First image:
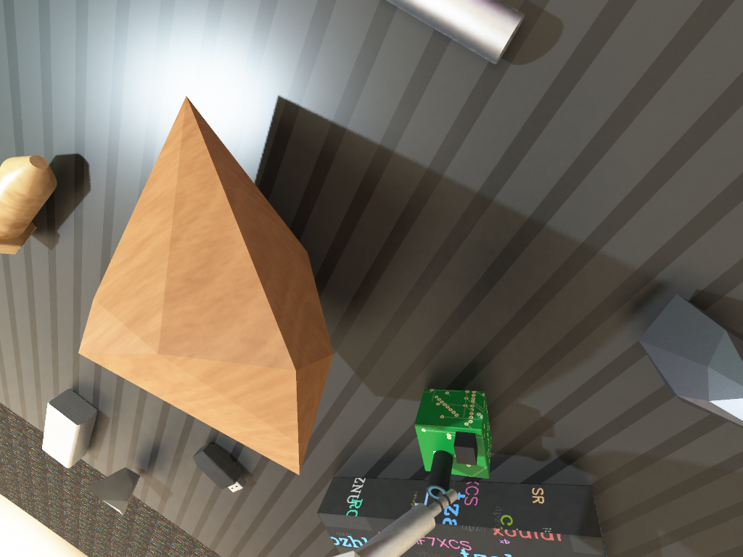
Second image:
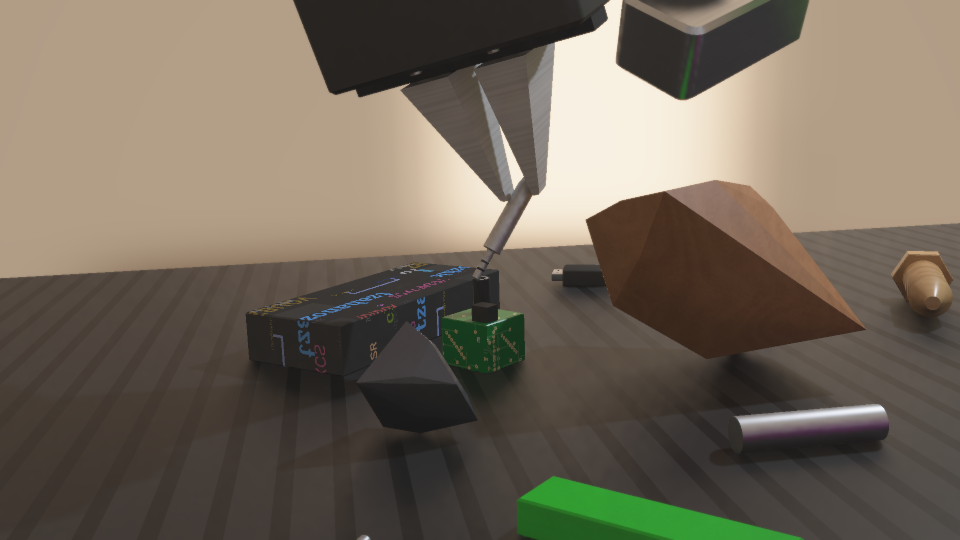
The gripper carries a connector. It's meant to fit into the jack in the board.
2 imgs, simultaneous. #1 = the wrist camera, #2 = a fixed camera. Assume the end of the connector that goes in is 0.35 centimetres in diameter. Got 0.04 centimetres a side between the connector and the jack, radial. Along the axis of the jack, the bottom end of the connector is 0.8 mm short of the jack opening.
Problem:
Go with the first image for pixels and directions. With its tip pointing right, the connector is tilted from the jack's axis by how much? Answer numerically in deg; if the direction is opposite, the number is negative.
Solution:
34

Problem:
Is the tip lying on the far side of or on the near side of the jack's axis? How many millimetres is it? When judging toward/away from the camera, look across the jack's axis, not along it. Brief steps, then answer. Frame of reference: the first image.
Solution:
The first image: tip at (454, 493), jack at (437, 492)
The second image: tip at (475, 279), jack at (481, 278)
Let g be the gap along the axis, d the offset away from the first image's camera, and s the offset to the right in the first image
s ≈ 5.8 mm
In the first image it looks -1.6 mm out along the axis: 0.82 g + 0.57 d - 0.01 s = -1.6
In the second image it looks -2.5 mm across the axis (right is positive): -0.58 d - 0.81 s = -2.5
Solving: g = 0.8 mm, d = -3.8 mm
Final answer: Near side, 3.8 mm

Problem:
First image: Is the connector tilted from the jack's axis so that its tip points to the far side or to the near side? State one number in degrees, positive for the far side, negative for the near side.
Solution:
7

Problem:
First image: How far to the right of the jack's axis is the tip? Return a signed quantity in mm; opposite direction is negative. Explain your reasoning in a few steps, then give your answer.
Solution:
Tip at (454, 493), jack at (437, 492)
Gap along the axis ≈ 0.8 mm
Pushed straight in, it lands at (455, 490)
Its miss has a component of 17.8 px right
Scale that way ≈ 3.04 px/mm
Offset = 17.8 / 3.04 = 5.9 mm
Final answer: 5.9

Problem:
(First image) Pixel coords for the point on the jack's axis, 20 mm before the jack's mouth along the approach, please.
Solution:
(426, 552)

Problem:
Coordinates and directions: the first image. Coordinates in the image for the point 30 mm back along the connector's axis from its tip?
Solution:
(387, 545)

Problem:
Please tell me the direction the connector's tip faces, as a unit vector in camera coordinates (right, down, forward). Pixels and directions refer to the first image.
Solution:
[0.79, -0.18, 0.58]

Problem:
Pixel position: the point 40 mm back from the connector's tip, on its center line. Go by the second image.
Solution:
(521, 196)

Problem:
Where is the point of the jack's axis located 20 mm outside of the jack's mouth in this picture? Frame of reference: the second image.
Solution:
(479, 231)

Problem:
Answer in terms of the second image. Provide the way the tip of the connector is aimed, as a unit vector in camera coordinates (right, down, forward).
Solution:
[-0.48, 0.87, -0.09]

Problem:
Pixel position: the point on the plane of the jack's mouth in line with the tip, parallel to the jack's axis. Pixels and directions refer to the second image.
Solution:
(475, 281)

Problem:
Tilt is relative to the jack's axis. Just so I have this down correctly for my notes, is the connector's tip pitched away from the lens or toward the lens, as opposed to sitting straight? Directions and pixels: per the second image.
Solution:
Toward
